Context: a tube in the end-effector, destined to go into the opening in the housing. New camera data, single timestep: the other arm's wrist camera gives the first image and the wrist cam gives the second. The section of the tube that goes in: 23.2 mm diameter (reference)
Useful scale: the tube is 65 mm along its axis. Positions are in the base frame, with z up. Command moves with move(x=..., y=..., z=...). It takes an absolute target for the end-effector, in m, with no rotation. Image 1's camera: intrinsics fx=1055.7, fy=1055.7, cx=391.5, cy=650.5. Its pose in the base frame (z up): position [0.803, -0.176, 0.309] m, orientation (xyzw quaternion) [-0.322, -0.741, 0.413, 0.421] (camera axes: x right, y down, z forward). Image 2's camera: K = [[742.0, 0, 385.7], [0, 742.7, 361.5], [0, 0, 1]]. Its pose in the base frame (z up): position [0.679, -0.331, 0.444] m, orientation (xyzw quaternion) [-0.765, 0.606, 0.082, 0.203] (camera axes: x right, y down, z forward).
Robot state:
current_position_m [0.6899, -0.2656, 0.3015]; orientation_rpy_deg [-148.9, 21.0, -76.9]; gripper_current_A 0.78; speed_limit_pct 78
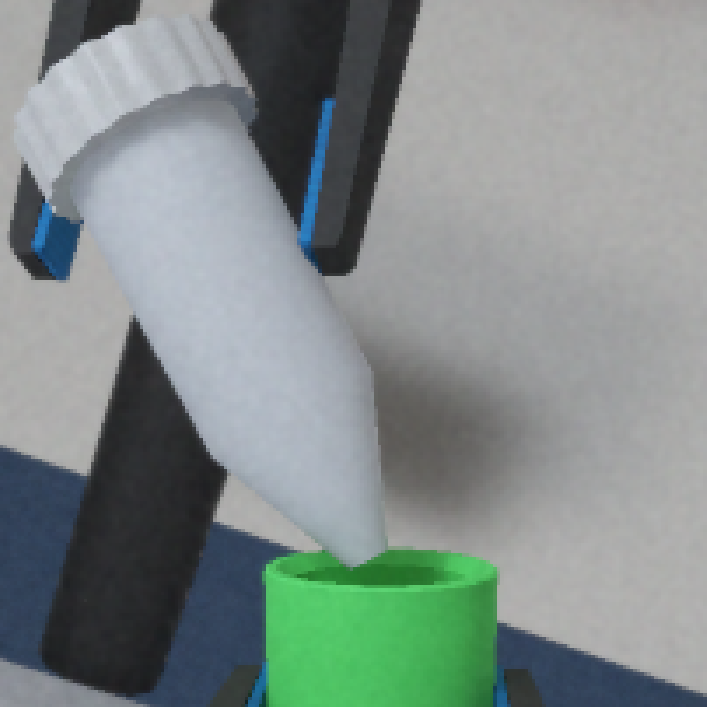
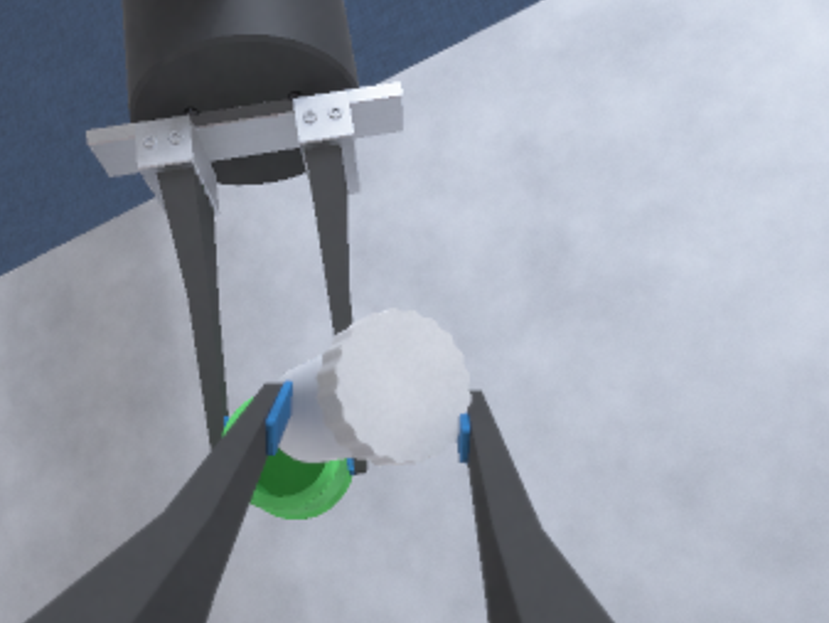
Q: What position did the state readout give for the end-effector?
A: [0.6899, -0.2656, 0.3015]

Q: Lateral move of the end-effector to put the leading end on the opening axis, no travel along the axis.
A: move(x=0.6836, y=-0.2670, z=0.3016)
